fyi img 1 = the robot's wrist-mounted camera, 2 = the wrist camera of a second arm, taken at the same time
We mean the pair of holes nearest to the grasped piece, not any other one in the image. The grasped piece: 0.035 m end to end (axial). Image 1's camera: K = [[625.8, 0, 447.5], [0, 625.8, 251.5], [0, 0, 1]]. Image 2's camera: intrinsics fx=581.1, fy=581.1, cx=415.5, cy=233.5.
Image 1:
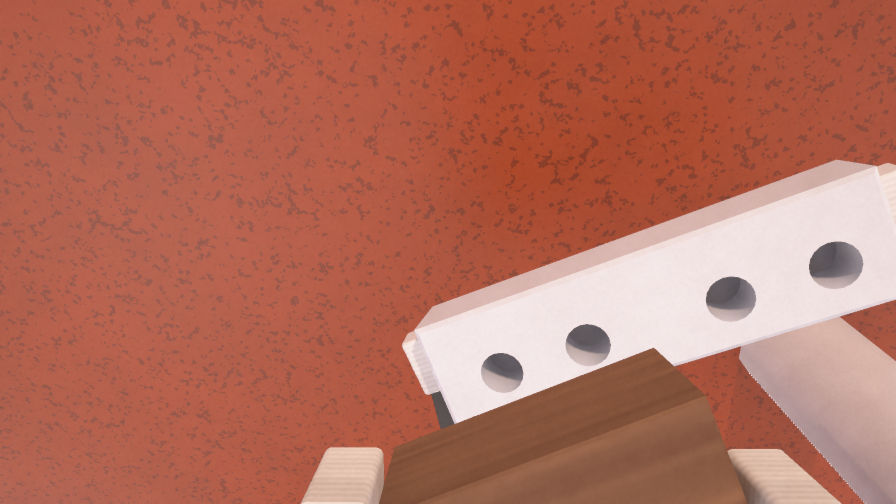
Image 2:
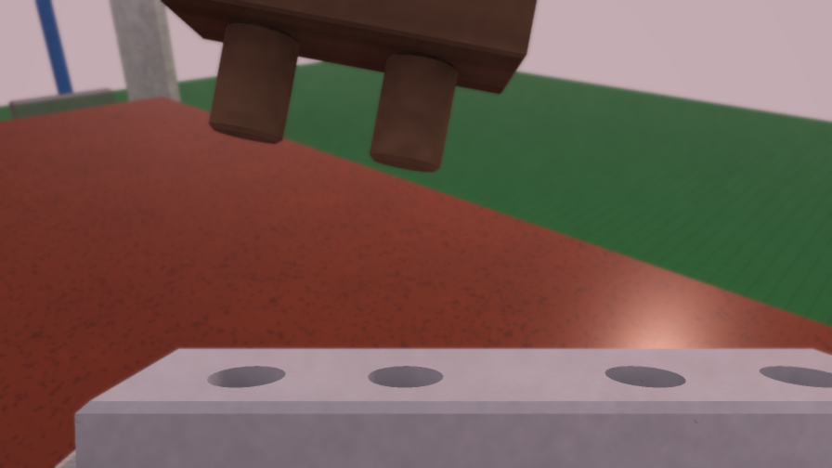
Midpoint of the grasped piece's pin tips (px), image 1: x=535, y=417
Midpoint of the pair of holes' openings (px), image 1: x=544, y=359
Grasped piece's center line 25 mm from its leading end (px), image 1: x=553, y=486
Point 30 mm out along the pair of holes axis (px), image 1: x=535, y=423
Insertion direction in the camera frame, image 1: [0.20, -0.20, 0.96]
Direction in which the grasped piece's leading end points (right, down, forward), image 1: [0.04, -0.11, 0.99]
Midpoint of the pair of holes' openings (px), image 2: x=326, y=376
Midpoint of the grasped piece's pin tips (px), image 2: x=324, y=151
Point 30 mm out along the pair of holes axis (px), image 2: x=324, y=135
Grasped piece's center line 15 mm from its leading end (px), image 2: x=346, y=31
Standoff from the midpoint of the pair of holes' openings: 28 mm
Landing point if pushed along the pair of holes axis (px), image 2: x=326, y=375
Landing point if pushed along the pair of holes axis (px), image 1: x=543, y=359

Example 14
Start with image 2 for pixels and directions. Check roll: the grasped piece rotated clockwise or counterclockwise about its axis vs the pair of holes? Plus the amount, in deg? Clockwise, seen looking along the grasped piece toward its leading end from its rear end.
0 degrees

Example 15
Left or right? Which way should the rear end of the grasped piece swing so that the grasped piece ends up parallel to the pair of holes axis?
Left

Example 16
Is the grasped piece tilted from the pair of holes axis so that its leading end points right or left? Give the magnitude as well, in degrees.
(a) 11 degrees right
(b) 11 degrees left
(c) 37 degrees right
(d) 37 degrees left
b

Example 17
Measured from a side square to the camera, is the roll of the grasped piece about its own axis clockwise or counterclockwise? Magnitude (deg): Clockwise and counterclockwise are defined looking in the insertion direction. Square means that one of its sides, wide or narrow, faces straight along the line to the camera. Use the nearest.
Clockwise, 10 degrees

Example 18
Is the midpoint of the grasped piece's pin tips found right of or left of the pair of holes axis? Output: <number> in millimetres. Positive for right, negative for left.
0

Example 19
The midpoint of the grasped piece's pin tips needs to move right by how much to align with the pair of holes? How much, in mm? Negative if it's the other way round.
0

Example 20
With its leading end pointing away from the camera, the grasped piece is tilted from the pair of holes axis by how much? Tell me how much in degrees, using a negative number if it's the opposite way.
0

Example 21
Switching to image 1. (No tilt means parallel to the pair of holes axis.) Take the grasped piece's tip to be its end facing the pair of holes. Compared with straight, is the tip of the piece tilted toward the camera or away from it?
The tip is tilted 7° away from the camera.
